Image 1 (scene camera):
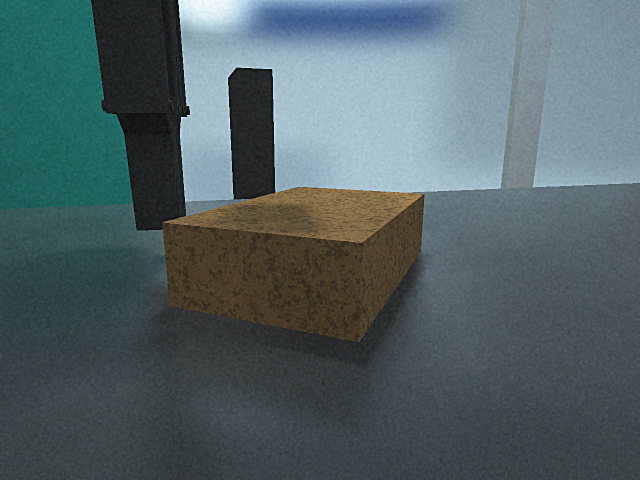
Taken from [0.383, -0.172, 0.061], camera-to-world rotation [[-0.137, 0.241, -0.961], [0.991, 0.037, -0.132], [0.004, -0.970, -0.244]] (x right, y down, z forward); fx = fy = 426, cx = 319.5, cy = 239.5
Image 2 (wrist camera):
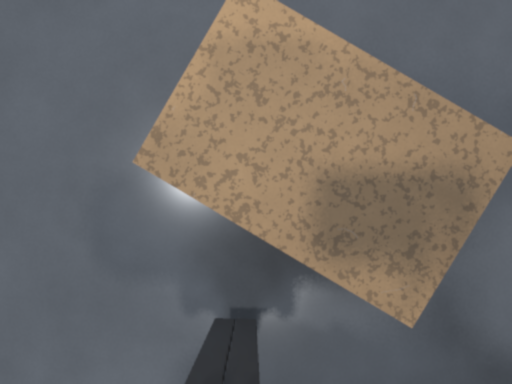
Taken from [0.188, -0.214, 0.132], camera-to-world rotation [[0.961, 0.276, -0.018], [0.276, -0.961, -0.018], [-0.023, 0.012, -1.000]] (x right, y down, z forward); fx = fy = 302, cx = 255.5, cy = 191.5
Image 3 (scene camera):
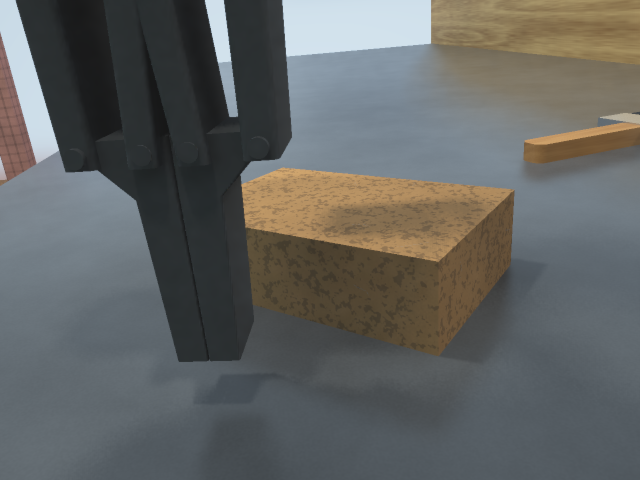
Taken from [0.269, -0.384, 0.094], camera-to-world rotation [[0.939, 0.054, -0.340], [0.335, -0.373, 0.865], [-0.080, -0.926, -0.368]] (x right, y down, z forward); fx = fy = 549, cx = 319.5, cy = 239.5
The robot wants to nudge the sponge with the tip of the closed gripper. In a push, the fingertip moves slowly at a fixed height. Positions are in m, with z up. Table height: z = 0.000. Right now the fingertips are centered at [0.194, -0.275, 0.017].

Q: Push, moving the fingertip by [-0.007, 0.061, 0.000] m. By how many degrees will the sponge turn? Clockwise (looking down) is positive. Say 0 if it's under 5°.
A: 15
